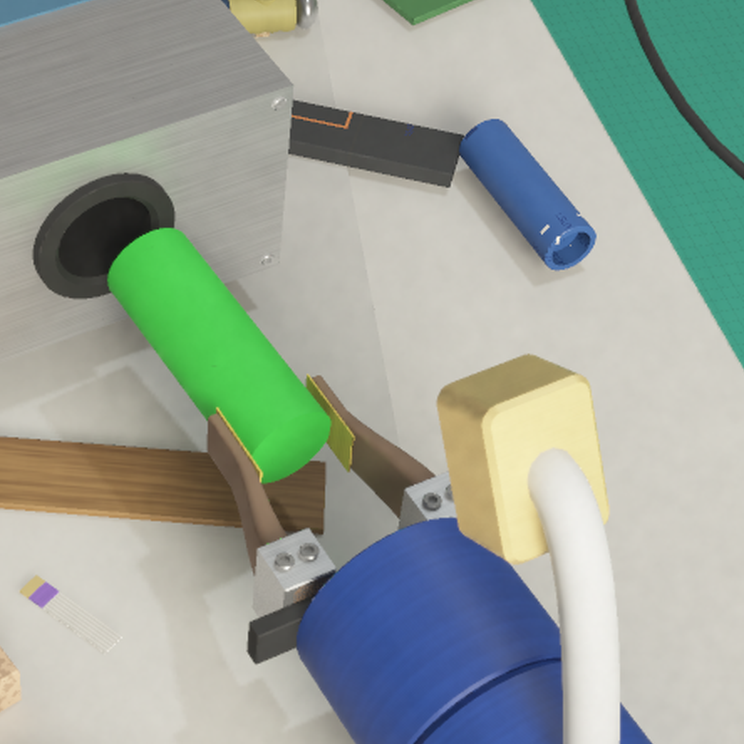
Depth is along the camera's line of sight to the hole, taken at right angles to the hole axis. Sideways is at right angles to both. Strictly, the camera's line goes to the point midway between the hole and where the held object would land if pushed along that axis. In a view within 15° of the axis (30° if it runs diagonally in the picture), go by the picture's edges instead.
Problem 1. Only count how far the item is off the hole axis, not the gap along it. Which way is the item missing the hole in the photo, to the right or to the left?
It's missing it to the right.
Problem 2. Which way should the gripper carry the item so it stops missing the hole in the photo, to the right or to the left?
It should carry it to the left.
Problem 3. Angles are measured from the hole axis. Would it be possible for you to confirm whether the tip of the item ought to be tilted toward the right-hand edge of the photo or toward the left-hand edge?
It ought to be tilted toward the right-hand edge.
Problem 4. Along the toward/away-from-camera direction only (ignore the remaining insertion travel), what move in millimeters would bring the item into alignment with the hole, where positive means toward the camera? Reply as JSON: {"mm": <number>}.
{"mm": 19}
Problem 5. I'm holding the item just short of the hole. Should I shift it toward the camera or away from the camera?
I should shift it toward the camera.
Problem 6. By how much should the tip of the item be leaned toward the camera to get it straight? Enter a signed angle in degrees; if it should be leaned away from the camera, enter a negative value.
-5.3°
